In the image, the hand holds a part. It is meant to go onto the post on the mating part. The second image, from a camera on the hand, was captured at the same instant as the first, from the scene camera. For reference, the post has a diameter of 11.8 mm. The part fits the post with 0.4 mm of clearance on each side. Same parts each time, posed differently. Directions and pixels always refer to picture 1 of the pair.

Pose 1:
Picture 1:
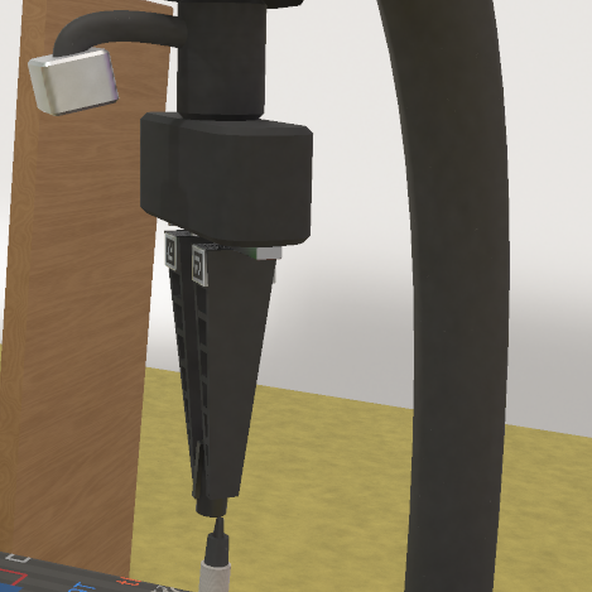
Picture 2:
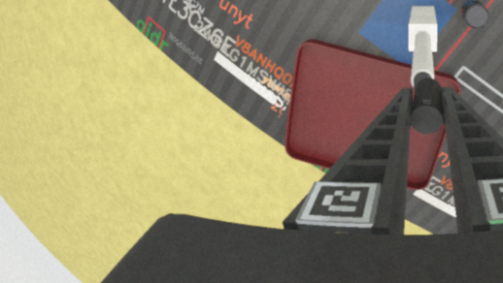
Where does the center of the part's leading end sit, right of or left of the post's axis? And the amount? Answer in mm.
left, 4.7 mm
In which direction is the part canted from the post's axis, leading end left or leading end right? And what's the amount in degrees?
left, 0.9°
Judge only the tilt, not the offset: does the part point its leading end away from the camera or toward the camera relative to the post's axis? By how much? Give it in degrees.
away, 2.1°
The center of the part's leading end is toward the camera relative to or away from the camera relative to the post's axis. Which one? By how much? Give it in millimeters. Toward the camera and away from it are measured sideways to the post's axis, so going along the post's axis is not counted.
away, 1.6 mm
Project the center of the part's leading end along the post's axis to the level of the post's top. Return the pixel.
[210, 516]

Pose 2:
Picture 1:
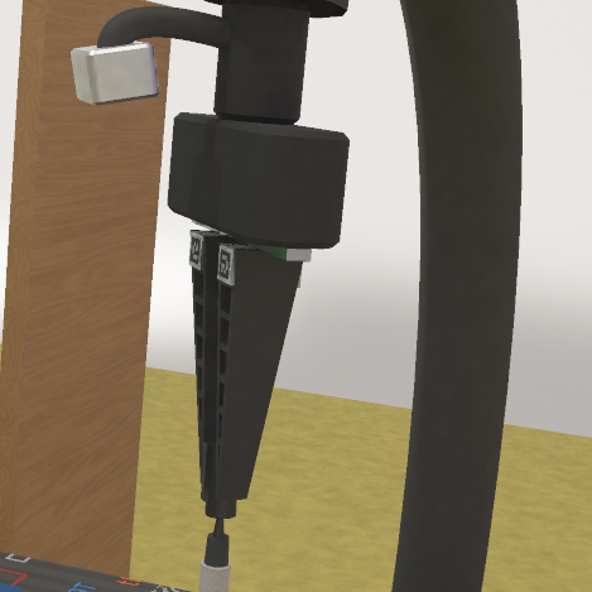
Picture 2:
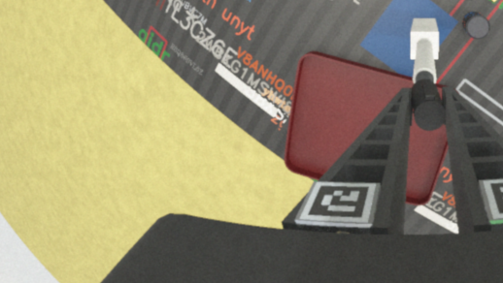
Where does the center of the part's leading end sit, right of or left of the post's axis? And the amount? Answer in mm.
right, 0.1 mm
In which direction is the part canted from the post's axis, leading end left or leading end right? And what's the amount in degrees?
right, 1.9°
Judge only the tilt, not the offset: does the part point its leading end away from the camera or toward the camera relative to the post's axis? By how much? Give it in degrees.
toward, 3.8°
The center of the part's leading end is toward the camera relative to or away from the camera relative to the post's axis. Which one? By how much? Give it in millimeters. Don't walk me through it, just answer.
toward, 0.2 mm
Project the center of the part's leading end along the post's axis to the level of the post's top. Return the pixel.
[220, 518]

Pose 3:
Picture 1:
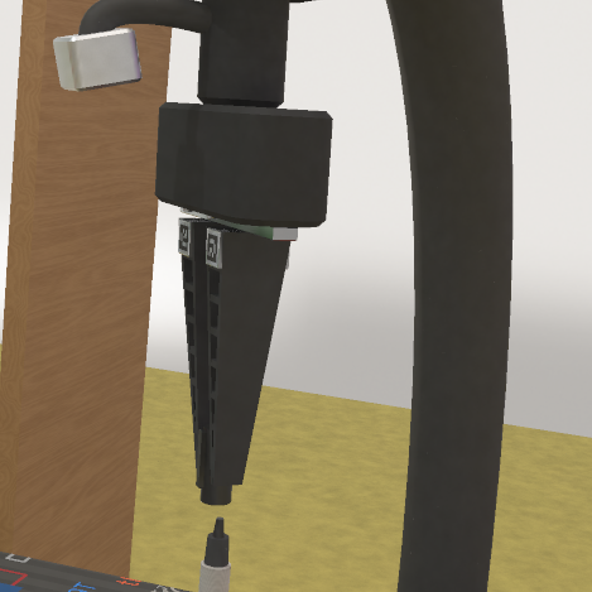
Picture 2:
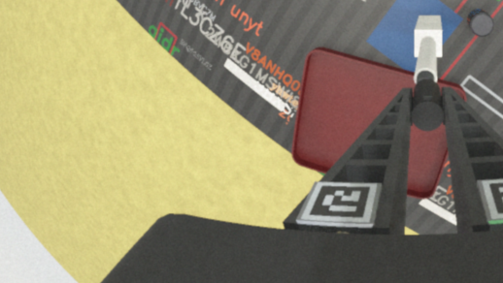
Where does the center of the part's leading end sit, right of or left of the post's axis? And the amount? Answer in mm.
left, 2.9 mm
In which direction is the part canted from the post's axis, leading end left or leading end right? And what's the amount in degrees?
right, 1.7°
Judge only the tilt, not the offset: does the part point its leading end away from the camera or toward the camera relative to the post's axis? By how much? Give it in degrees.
toward, 1.1°
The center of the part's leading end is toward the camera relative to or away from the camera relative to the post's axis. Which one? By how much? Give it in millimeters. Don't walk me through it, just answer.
away, 0.6 mm
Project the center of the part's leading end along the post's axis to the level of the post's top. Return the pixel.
[214, 517]

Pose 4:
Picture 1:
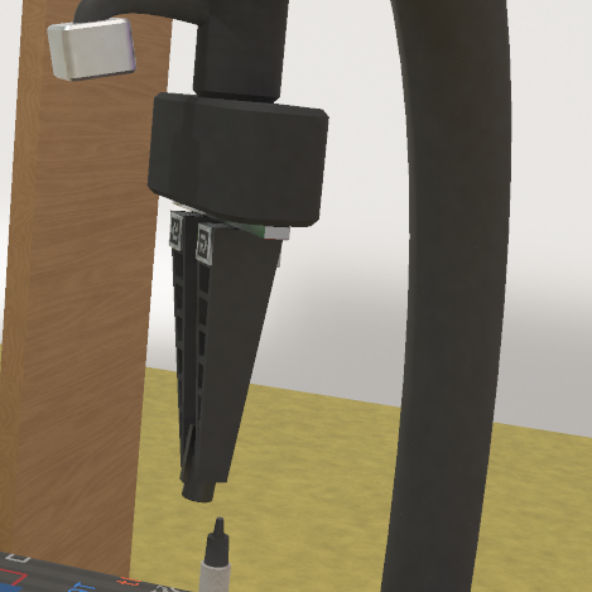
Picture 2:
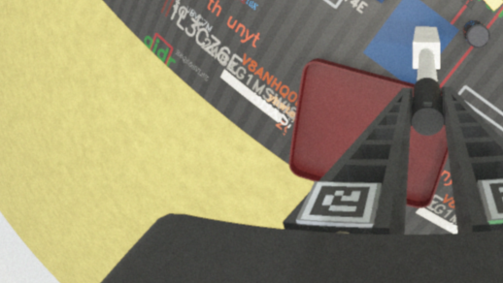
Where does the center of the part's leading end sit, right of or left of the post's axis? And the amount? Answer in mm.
left, 11.9 mm
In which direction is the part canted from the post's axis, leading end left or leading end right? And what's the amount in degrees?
left, 6.0°
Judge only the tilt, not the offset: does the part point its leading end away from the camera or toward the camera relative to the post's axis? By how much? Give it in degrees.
toward, 2.4°
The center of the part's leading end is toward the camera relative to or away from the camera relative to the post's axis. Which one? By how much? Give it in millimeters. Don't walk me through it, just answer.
toward, 5.1 mm
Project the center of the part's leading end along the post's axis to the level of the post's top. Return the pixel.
[195, 519]

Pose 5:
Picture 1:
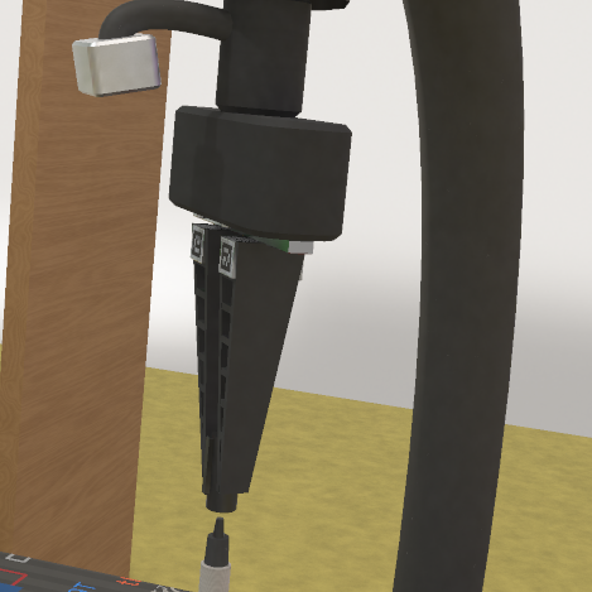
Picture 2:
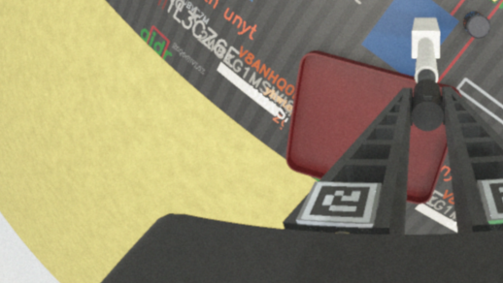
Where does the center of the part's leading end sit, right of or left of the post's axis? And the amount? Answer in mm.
0.0 mm
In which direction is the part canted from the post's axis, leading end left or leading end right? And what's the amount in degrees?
0.0°
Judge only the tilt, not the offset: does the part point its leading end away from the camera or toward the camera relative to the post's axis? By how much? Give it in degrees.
0.0°
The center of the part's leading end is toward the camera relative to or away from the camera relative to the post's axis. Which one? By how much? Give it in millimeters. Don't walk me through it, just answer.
0.0 mm
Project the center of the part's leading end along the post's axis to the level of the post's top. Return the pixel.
[220, 518]
